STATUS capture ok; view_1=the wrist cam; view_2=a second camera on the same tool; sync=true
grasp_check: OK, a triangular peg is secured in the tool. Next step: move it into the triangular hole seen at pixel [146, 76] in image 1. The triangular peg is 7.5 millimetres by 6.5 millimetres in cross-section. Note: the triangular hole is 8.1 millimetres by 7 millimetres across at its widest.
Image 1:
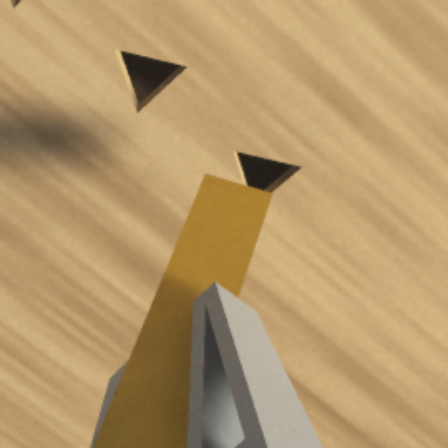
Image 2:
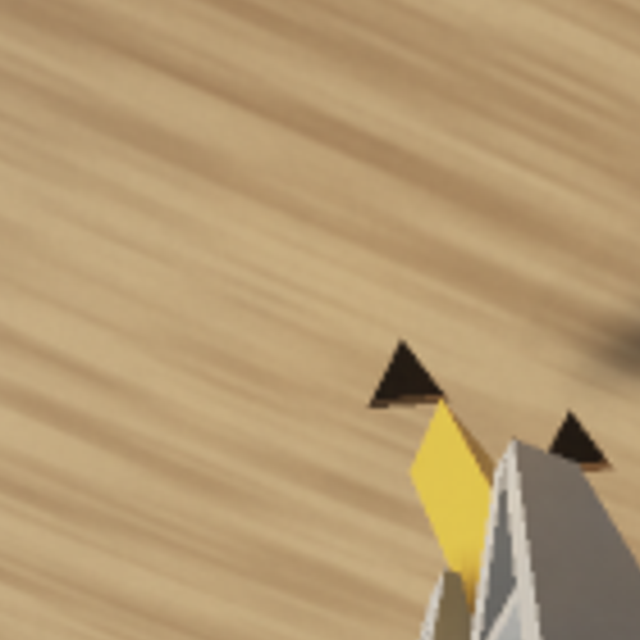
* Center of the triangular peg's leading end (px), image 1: (235, 197)
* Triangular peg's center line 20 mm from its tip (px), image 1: (194, 308)
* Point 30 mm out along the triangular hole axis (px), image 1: (120, 230)
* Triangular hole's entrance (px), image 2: (572, 452)
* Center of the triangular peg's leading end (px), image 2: (446, 441)
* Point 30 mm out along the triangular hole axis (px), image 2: (613, 615)
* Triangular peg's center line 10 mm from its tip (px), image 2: (468, 484)
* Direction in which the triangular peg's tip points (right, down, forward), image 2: [-0.25, -0.26, 0.93]
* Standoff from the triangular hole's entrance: 9.2 mm
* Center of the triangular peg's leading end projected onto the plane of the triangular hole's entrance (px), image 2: (443, 400)
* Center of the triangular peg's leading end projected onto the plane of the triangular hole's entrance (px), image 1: (237, 153)
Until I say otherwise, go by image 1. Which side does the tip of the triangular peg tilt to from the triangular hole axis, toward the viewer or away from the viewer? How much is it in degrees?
Toward, 1°
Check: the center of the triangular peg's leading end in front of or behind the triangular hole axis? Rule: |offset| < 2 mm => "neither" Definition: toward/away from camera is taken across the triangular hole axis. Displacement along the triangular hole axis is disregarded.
Behind
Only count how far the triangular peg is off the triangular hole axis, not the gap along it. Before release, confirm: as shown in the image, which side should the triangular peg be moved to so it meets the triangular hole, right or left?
Left
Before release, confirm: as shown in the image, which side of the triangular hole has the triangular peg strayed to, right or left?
Right
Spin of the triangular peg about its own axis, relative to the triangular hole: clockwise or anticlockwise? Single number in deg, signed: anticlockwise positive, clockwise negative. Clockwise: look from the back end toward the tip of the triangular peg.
+2
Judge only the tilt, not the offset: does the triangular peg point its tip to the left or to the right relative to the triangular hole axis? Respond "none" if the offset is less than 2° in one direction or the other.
Right
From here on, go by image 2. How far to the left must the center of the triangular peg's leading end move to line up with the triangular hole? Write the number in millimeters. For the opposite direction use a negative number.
-11.4
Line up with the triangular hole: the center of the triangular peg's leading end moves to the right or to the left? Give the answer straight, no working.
Right
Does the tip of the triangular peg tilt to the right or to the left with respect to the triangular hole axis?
Left
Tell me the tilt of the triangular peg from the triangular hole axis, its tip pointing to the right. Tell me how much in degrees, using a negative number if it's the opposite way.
-9
